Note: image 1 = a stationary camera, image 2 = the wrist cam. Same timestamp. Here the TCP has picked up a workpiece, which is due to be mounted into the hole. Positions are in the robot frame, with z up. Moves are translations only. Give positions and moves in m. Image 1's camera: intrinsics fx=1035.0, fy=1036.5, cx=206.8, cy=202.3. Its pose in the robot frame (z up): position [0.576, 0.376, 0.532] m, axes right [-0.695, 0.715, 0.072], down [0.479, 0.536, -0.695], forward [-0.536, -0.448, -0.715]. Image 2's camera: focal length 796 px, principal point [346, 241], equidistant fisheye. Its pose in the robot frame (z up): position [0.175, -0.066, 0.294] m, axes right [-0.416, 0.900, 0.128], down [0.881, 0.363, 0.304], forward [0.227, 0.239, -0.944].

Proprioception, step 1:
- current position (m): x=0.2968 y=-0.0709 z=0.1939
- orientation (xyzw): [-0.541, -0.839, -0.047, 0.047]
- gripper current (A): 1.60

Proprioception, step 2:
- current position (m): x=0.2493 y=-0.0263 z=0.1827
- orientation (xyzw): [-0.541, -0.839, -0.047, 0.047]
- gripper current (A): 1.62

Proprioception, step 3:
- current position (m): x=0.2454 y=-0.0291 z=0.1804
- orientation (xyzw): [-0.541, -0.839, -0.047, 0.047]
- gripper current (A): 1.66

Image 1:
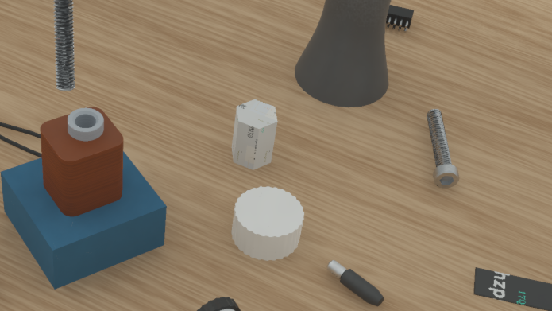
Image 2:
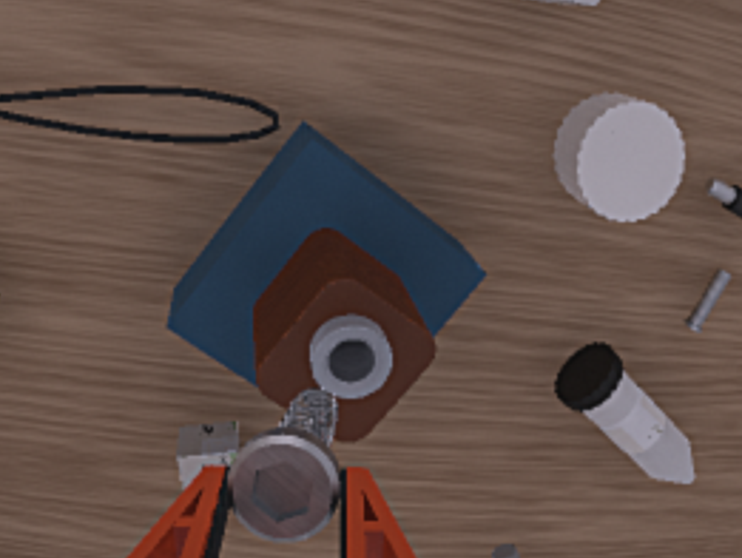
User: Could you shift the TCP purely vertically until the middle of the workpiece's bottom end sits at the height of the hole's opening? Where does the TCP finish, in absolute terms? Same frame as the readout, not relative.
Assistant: x=0.2454 y=-0.0291 z=0.1583
